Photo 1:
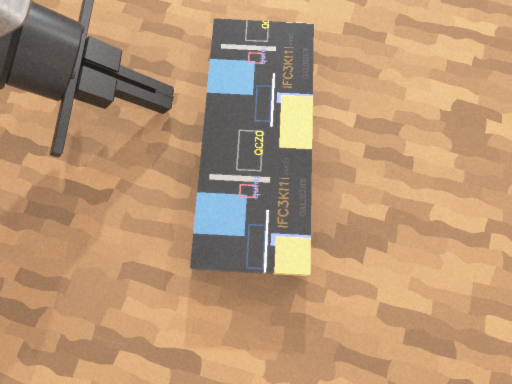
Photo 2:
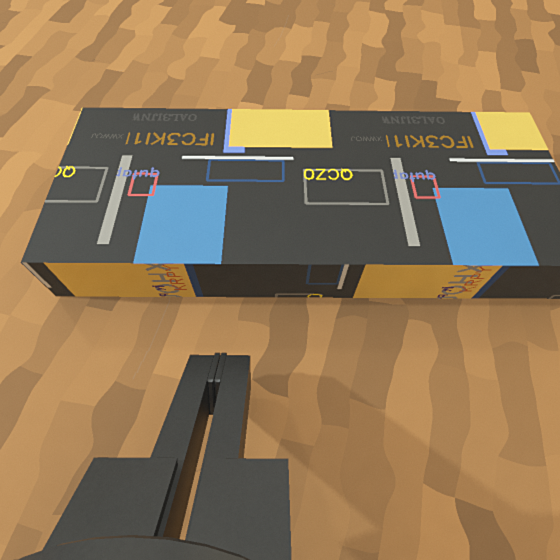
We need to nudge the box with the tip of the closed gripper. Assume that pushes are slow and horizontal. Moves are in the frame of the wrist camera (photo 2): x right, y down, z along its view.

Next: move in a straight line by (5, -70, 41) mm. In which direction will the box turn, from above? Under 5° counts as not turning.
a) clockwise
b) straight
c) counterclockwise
a

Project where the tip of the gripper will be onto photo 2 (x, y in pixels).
(247, 187)
